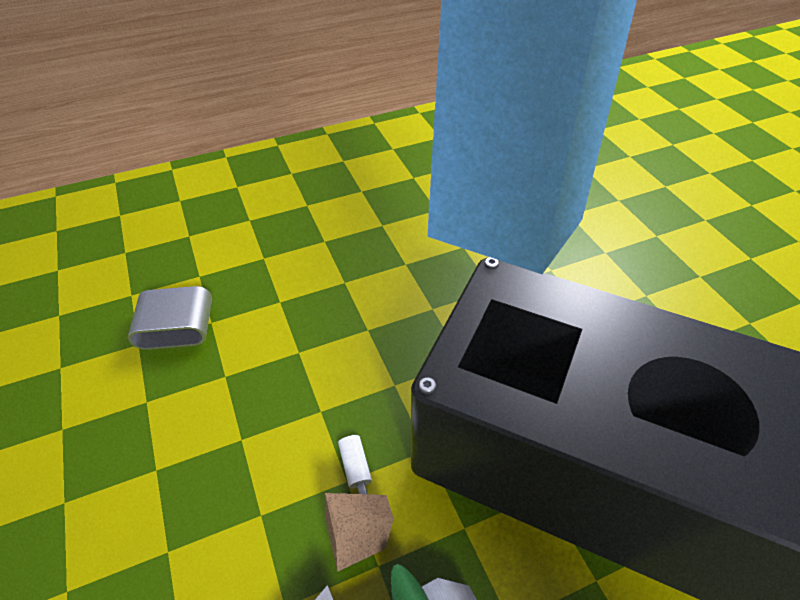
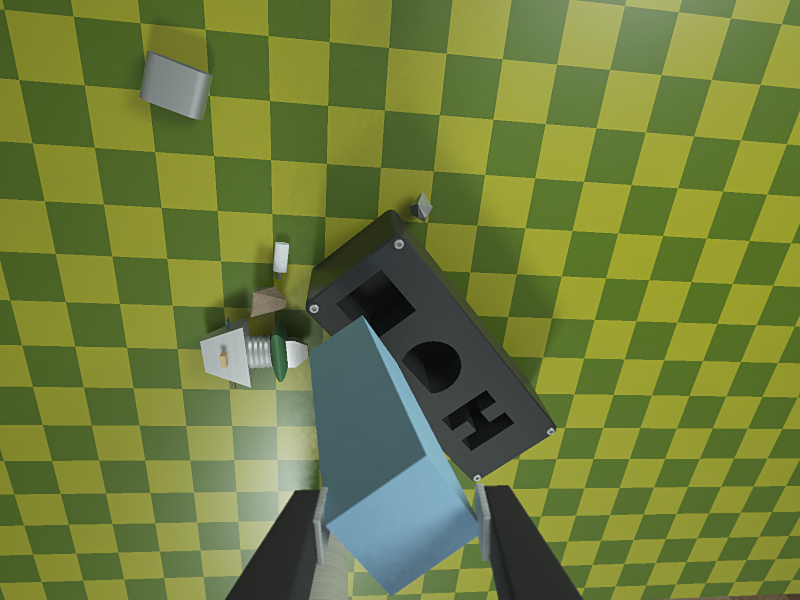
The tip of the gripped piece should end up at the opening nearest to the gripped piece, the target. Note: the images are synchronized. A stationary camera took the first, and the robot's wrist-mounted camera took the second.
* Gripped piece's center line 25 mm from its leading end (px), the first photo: (521,139)
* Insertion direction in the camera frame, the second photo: [-0.10, -0.41, 0.90]

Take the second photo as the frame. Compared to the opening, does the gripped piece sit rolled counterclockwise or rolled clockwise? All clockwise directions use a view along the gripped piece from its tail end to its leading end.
Clockwise

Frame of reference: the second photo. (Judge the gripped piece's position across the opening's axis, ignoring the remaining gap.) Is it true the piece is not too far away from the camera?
Yes

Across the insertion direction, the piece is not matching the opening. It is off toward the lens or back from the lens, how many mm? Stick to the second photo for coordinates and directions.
Toward the lens, 2.0 mm.
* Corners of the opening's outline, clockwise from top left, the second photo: (335,303), (381,269), (416,310), (371,342)

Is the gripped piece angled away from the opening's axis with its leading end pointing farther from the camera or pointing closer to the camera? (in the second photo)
Farther
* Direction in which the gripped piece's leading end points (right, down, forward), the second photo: [-0.21, -0.27, 0.94]

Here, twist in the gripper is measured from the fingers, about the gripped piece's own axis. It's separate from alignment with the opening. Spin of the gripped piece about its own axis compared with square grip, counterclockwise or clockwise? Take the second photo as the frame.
Counterclockwise
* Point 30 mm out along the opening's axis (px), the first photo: (535,290)
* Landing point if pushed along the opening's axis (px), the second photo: (352,306)
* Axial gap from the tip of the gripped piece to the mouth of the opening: 61.2 mm
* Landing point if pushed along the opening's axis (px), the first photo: (484,360)
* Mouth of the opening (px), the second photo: (376,307)
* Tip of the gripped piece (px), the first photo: (507,228)
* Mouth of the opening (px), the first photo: (521,347)
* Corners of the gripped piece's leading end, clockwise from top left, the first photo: (427,236), (478,190), (582,219), (542,274)
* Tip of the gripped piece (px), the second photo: (353,357)
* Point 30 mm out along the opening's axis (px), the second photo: (379,330)
